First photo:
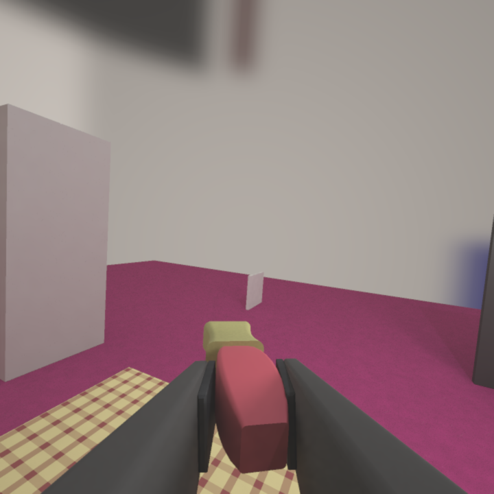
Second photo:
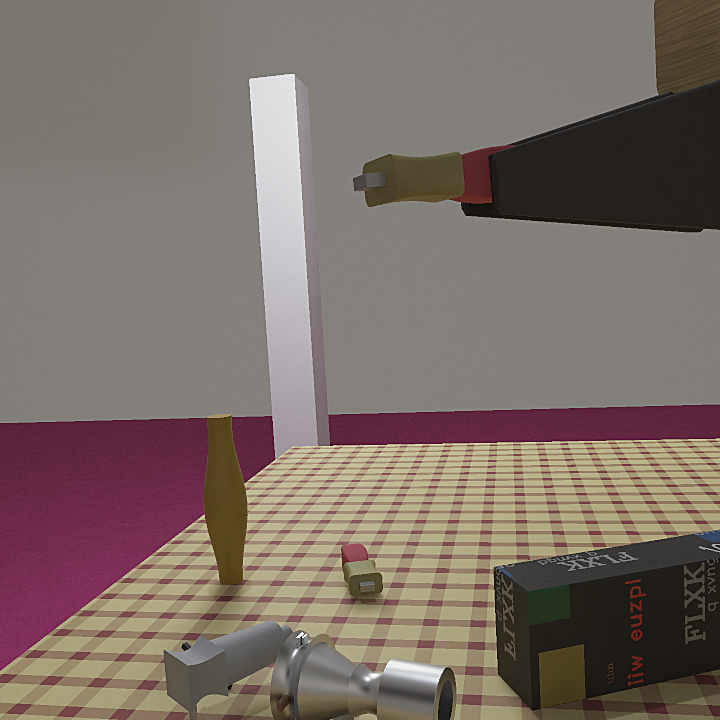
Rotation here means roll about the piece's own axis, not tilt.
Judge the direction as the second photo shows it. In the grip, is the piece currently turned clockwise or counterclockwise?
counterclockwise
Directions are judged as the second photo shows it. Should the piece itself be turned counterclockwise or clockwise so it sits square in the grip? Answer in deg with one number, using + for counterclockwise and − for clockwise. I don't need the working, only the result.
-5
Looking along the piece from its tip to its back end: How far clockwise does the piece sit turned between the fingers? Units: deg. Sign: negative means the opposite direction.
-5
